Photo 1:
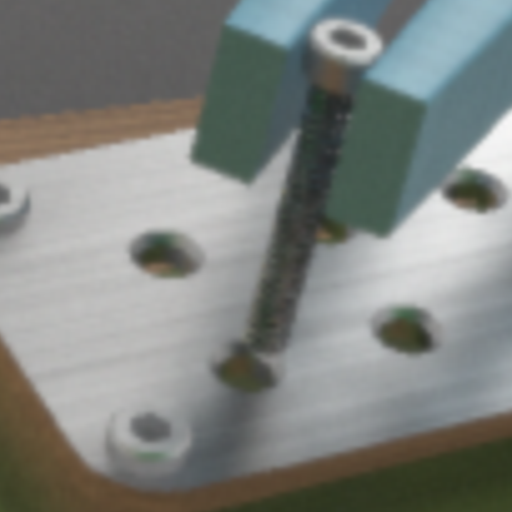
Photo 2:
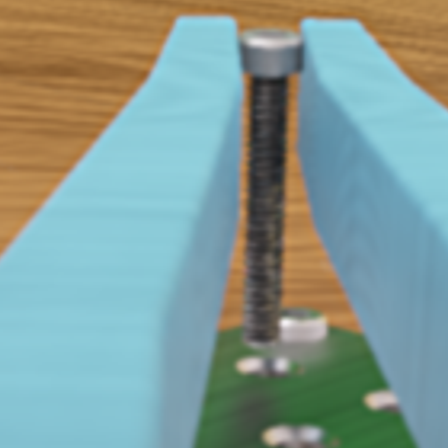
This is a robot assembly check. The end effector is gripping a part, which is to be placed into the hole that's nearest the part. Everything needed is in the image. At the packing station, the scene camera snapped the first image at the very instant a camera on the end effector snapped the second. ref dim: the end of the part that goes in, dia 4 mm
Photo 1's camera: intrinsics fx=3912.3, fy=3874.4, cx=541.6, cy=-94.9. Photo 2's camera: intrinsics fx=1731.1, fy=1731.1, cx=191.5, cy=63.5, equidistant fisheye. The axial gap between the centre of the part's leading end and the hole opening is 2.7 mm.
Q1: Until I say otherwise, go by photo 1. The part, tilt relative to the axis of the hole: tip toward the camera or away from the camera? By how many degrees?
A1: toward, 5 deg
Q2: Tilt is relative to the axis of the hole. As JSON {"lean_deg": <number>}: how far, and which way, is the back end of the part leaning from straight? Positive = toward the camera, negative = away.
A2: {"lean_deg": -5}
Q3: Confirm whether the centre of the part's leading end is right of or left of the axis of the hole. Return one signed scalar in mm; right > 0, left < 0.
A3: 1.0
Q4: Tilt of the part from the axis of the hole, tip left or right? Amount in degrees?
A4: left, 3 deg
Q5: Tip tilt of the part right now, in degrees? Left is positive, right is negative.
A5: +3°
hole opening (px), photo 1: [247, 365]
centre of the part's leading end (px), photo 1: [264, 343]
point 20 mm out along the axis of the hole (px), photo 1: [284, 176]
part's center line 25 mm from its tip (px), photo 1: [333, 90]
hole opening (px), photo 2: [269, 367]
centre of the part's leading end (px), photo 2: [261, 340]
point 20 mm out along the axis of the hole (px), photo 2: [282, 163]
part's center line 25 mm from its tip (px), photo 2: [269, 87]
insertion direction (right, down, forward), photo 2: [-0.05, 0.99, 0.11]
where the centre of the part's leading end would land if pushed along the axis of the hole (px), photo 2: [259, 367]
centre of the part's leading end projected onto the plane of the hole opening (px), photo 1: [259, 368]
